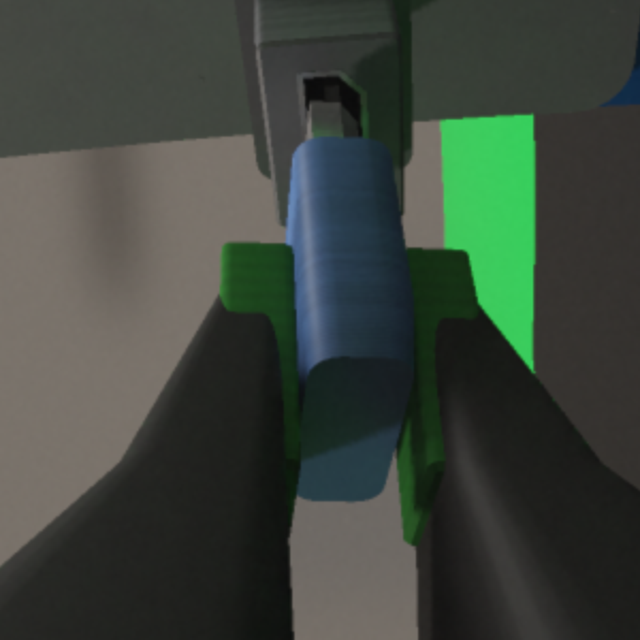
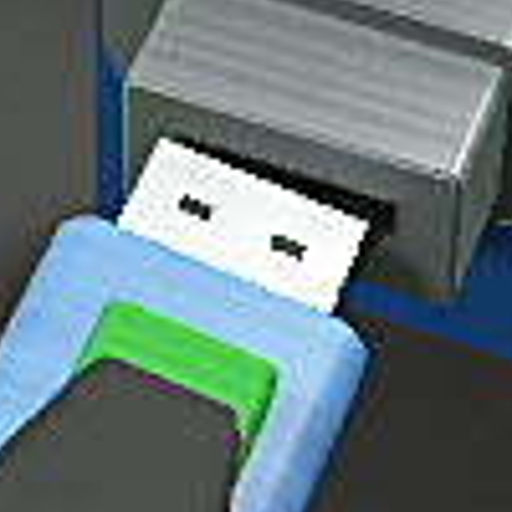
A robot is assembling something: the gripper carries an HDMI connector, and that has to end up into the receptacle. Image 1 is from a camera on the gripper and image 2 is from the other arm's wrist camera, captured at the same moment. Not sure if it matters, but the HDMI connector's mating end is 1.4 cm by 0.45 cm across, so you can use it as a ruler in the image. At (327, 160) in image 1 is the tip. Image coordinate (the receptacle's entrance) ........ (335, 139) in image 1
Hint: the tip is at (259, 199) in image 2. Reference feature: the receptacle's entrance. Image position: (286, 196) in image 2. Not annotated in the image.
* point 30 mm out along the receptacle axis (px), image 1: (358, 389)
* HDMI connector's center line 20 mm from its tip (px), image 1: (340, 317)
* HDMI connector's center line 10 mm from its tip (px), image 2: (203, 315)
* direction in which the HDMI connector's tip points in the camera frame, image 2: [0.41, -0.63, 0.66]
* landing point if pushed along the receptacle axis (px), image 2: (267, 181)
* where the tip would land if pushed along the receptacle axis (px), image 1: (326, 150)
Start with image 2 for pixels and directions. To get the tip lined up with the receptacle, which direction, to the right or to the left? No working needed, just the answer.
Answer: right
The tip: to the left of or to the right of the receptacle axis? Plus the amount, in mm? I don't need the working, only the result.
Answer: 1 mm left
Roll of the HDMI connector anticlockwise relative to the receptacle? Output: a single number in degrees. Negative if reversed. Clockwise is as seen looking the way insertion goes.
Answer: -8
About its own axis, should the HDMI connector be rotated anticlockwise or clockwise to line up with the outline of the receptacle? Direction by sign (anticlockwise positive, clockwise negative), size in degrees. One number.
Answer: 8
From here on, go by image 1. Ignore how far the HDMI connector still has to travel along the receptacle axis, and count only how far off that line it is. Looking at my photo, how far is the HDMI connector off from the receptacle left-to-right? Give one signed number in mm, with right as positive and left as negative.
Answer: -1 mm
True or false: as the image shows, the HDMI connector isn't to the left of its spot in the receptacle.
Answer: False
